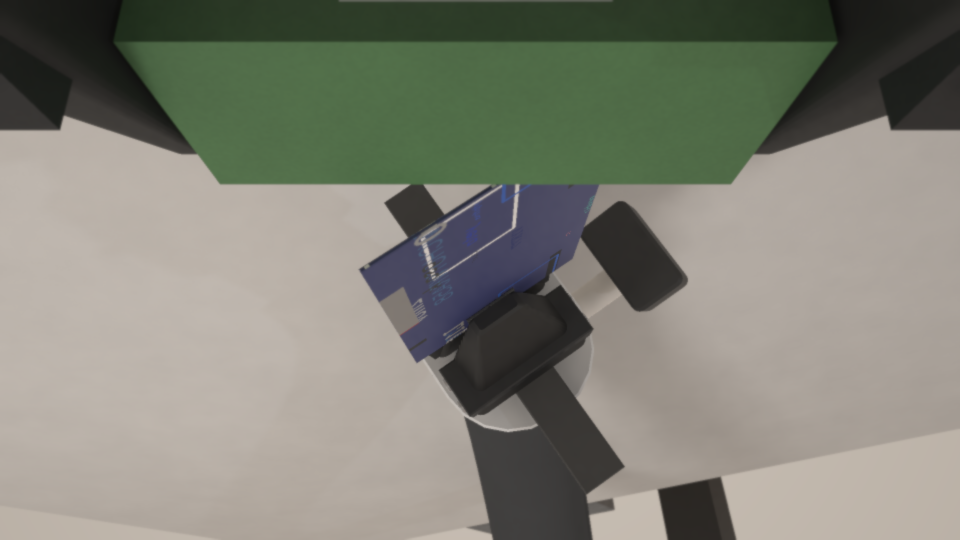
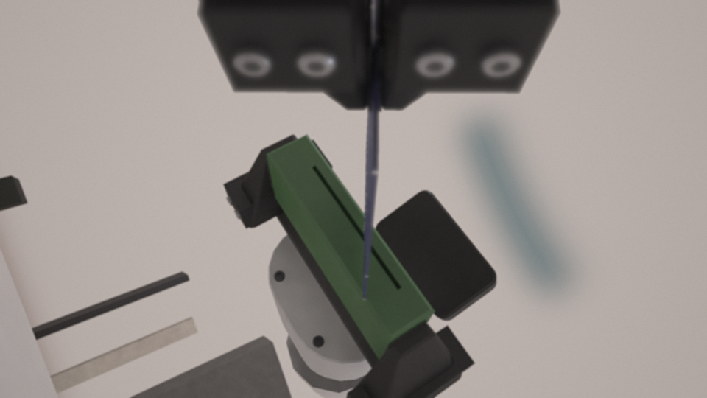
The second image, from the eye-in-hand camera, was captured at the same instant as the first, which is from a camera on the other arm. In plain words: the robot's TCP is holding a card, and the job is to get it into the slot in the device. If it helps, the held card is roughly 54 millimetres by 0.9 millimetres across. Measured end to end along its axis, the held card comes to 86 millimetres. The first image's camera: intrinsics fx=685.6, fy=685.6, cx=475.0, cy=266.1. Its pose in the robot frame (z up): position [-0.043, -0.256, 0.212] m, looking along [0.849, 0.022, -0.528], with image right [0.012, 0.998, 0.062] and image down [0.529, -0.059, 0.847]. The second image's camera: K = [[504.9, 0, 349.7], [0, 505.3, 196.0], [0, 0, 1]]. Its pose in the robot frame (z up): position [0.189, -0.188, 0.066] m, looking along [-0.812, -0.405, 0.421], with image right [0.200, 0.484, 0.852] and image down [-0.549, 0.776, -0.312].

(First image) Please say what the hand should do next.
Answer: Swing the card's rear end 3° to the near side, pivoting on its tip. Turn it 34° counterclockwise, as seen from its rear end. Move the card 2.6 mm left and 2.8 mm to the far side. Then slide it straight in.
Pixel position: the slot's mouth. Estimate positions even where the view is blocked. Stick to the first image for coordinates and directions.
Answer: (483, 157)
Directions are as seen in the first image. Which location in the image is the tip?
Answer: (498, 182)
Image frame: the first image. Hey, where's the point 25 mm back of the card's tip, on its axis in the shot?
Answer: (497, 235)
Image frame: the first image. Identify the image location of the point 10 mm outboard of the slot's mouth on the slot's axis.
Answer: (482, 185)
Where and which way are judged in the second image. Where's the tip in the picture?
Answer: (365, 221)
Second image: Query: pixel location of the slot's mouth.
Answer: (354, 223)
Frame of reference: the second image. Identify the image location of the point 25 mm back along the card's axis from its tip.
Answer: (367, 188)
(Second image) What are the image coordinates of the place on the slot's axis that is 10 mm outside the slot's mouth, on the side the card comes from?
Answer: (355, 210)
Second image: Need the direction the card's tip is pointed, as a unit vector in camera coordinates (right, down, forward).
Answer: [0.00, 0.43, 0.90]
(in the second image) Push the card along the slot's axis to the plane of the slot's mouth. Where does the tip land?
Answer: (365, 225)
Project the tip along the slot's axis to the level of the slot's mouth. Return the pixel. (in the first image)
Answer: (498, 173)
